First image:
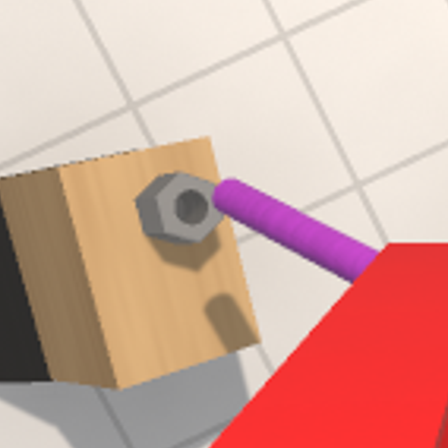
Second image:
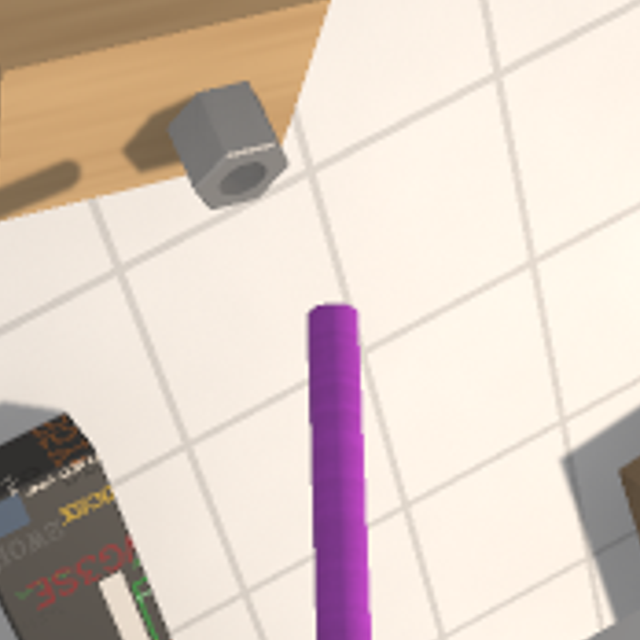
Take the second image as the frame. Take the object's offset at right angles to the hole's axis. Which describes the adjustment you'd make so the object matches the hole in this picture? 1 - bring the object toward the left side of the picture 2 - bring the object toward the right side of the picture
1
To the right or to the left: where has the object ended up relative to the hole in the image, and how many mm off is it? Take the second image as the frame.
To the right, 3.3 mm
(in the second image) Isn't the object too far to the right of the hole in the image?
Yes
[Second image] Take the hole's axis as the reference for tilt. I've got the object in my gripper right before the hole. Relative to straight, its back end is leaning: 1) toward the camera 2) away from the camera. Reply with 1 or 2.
1
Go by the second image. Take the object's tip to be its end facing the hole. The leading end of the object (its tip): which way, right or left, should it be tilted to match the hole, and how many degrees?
Left, 19.6°
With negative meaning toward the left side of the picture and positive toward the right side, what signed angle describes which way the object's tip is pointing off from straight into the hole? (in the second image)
+19.6°
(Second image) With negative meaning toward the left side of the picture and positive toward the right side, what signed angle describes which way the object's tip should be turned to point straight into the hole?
-19.6°
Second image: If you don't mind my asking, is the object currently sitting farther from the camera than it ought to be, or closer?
closer
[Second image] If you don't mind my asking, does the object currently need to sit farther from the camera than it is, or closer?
farther
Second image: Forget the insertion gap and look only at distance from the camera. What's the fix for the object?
Move it away from the camera.
